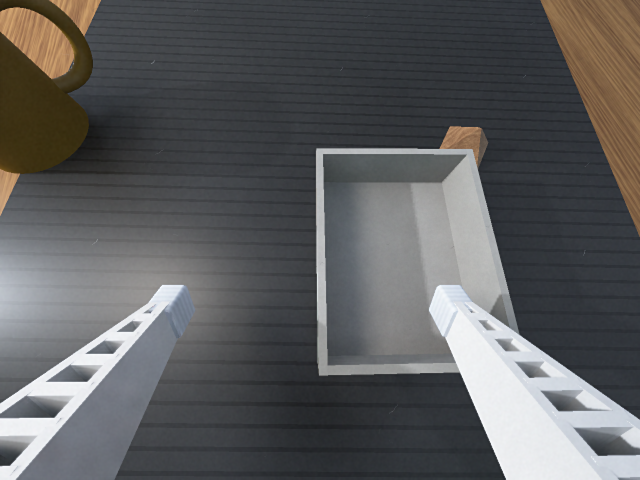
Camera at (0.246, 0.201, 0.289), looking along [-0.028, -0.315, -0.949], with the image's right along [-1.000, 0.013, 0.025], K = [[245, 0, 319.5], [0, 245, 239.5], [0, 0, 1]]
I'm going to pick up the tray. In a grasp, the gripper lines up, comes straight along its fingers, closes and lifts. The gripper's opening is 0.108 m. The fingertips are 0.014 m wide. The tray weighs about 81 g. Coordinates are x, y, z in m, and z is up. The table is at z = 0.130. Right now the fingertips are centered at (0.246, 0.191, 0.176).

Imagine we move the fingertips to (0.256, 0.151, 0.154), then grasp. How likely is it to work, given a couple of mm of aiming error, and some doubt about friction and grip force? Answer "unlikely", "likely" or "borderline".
likely

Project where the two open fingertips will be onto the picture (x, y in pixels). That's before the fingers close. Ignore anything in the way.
(203, 231) and (388, 232)

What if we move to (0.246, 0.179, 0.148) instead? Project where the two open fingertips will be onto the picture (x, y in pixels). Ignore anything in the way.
(218, 281) and (406, 281)

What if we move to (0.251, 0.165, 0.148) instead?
(212, 258) and (395, 258)
